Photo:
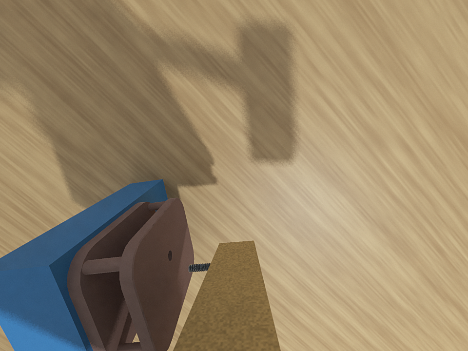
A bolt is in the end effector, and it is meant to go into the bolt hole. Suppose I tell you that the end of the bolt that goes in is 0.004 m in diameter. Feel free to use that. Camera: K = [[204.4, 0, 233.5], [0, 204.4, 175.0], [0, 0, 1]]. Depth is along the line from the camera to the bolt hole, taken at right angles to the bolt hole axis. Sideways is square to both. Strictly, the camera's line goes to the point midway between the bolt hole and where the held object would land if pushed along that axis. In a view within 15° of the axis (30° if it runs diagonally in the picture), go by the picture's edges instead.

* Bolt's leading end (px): (189, 268)
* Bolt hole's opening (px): (170, 255)
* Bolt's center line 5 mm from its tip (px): (199, 267)
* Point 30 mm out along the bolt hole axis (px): (228, 248)
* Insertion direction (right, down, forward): [-0.99, 0.13, 0.06]
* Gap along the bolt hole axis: 9.0 mm
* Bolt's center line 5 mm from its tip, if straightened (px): (199, 267)
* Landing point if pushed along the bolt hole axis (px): (172, 270)
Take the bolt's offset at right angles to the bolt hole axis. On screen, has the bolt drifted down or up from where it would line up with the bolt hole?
Down
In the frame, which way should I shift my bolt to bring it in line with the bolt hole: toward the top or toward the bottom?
top
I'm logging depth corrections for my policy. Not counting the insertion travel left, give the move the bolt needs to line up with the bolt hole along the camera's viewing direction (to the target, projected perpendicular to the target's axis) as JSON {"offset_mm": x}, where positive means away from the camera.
{"offset_mm": -2.7}
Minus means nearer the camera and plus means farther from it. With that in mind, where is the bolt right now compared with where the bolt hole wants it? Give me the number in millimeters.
+2.7 mm
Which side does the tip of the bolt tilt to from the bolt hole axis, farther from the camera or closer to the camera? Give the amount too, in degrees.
Can't tell exactly from this view: probably between 13° closer and 17° farther. A closer look or another angle would help.
